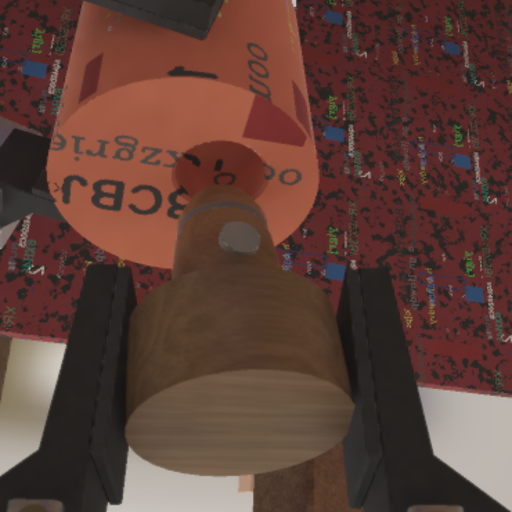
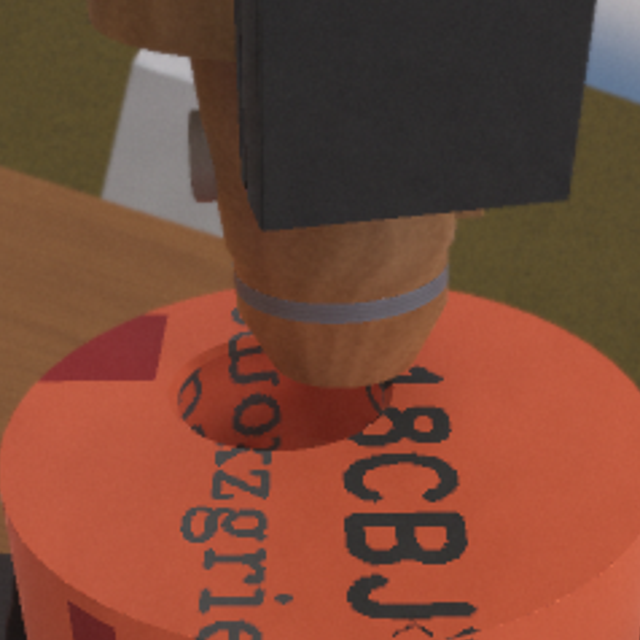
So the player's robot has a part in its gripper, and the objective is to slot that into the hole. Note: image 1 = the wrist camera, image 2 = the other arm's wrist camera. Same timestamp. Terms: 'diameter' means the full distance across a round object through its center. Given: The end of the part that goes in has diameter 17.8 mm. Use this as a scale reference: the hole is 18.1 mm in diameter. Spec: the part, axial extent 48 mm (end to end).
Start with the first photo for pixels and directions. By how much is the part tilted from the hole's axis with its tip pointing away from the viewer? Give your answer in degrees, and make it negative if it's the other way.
1
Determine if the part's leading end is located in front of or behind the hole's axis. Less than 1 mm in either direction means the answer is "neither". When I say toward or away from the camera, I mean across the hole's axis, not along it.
behind
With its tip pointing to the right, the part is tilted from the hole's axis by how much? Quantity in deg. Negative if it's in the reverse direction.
-4
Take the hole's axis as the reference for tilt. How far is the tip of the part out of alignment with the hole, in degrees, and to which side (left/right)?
4 degrees, left
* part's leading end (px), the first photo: [219, 206]
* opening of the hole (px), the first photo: [220, 177]
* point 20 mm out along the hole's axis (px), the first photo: [221, 255]
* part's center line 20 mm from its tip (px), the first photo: [227, 285]
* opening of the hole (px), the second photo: [281, 388]
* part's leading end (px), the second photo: [344, 353]
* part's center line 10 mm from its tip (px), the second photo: [339, 244]
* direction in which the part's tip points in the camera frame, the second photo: [0.03, 0.86, 0.52]
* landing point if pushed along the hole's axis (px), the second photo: [344, 381]
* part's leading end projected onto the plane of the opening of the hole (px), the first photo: [219, 196]
